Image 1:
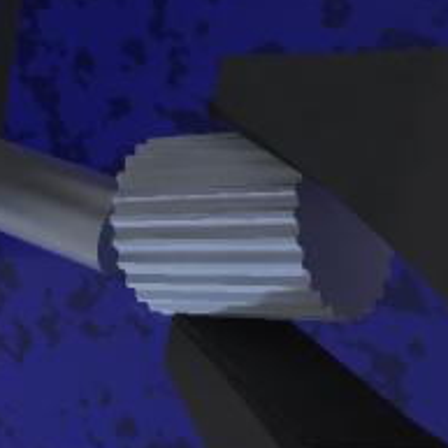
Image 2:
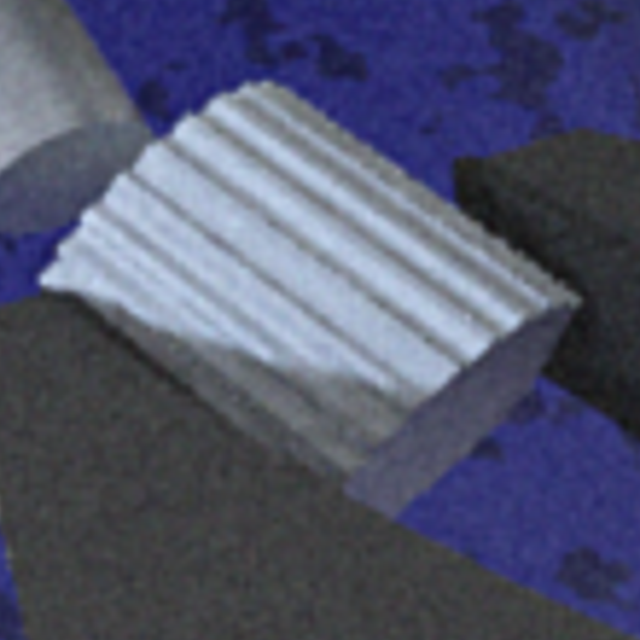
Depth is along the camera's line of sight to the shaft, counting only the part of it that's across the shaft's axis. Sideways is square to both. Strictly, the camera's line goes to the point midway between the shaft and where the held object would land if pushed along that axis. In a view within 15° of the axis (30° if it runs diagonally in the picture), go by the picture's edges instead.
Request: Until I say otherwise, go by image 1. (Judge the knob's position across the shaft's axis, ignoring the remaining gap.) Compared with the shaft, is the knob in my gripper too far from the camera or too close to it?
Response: It's too close to the camera.
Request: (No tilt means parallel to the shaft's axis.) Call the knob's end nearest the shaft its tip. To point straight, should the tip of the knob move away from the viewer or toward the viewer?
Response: toward
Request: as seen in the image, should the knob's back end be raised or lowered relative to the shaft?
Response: it should be lowered.
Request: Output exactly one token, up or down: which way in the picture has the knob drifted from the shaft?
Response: up
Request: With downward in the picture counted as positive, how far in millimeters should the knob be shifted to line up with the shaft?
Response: +1.7 mm
